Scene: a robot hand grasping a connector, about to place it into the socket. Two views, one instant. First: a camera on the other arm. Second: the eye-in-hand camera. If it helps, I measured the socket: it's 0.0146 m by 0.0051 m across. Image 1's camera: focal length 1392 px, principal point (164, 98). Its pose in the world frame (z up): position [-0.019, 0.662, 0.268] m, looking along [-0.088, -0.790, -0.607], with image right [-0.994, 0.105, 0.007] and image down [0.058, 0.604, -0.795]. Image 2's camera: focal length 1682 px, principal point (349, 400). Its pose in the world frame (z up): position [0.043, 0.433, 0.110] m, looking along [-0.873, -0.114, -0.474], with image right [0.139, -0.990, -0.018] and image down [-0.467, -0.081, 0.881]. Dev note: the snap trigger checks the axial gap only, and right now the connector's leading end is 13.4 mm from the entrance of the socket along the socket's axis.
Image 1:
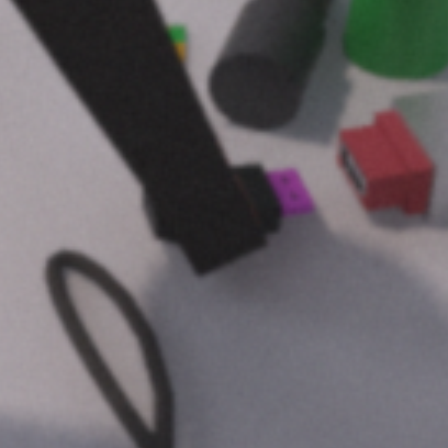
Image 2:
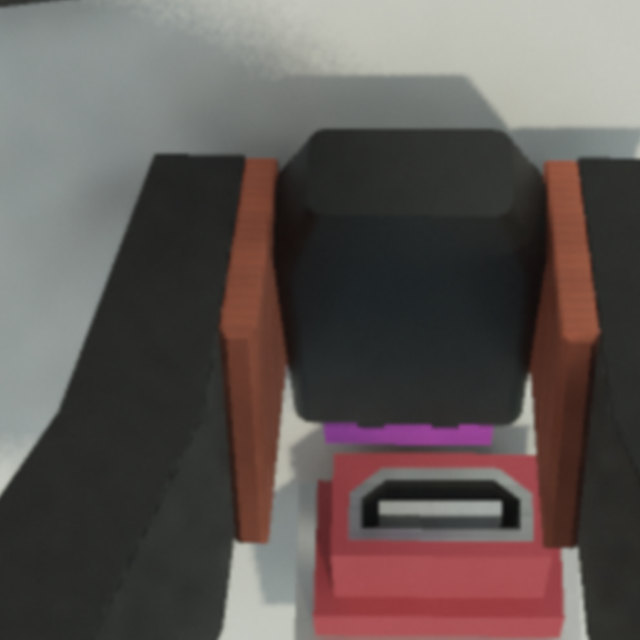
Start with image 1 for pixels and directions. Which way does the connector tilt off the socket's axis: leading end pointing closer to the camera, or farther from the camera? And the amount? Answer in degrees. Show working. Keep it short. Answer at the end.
If it were straight, the connector would be seen about 73° from end-on
It's seen about 70° from end-on
Its back end leans 73 - 70 = 3° closer to the camera, so its leading end points farther from the camera
=> 3° farther

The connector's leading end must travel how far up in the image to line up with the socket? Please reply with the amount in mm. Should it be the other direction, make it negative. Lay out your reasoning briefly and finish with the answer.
Leading end at (304, 192), socket at (352, 170)
Gap along the axis ≈ 13.4 mm
Pushed straight in, it lands at (356, 183)
Its miss has a component of 13.3 px down in the image
Scale that way ≈ 4.06 px/mm
Offset = 13.3 / 4.06 = 3.3 mm
=> 3.3

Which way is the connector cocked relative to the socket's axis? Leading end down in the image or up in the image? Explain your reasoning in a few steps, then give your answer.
Leading end at (304, 192)
30 mm back along its center line: (187, 208)
If it were straight, that would be at (186, 213)
The difference has a component of 5.6 px up in the image
At about 4.19 px/mm, that's 5.6 / 4.19 = 1.3 mm
Its back end leans asin(1.3 / 30) = 2° that way, so its leading end points down in the image
=> Down

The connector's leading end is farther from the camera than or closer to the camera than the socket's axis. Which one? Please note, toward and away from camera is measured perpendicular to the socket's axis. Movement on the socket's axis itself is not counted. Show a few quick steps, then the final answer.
Image 1: leading end at (304, 192), socket at (352, 170)
Image 2: leading end at (408, 421), socket at (440, 504)
Let g be the gap along the axis, d the offset away from image 1's camera, and s the offset downward in image 1
s ≈ 3.3 mm
In image 1 it looks 12.3 mm out along the axis: 0.94 g + 0.33 d = 12.3
In image 2 it looks -3.2 mm across the axis (right is positive): 0.69 d - 0.72 s = -3.2
Solving: g = 13.5 mm, d = -1.2 mm
=> Closer
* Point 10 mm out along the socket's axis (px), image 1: (314, 177)
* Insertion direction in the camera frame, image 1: [0.96, -0.16, 0.21]
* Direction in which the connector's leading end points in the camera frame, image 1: [0.96, -0.11, 0.26]
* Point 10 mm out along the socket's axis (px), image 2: (443, 456)
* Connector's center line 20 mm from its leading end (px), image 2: (408, 312)
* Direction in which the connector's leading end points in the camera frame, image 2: [0.03, 0.42, 0.91]
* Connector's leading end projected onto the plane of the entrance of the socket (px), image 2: (407, 488)

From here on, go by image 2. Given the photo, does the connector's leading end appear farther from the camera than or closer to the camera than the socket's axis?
Farther

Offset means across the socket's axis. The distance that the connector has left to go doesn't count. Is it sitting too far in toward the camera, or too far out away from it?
Too far out away from it
